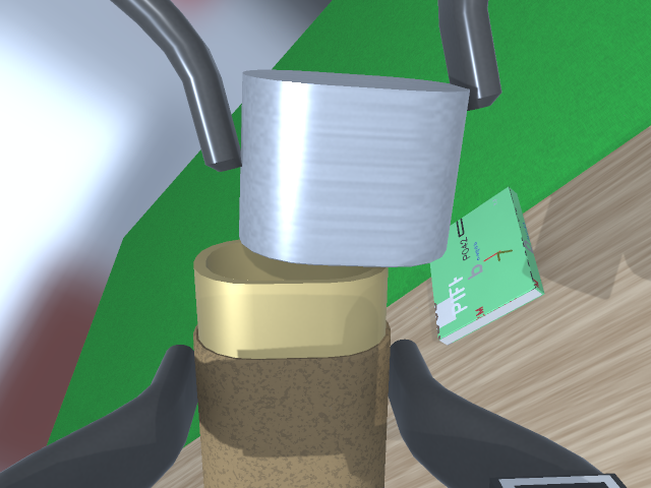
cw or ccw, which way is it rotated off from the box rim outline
ccw

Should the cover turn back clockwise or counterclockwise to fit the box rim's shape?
clockwise

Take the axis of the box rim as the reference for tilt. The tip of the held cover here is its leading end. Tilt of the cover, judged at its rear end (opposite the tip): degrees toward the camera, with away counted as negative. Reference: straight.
2°

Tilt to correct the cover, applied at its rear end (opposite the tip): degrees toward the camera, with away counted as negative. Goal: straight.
-2°

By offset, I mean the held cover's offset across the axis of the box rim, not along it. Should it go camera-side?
Yes.

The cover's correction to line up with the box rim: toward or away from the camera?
Toward

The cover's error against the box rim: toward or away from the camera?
Away

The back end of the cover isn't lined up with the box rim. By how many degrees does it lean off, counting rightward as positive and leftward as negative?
+4°

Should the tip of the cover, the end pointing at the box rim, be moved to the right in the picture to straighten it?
Yes

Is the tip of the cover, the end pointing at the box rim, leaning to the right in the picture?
No

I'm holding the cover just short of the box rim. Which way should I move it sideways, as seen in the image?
Left.

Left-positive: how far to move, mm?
11 mm

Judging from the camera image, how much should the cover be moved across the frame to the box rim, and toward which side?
11 mm toward the left
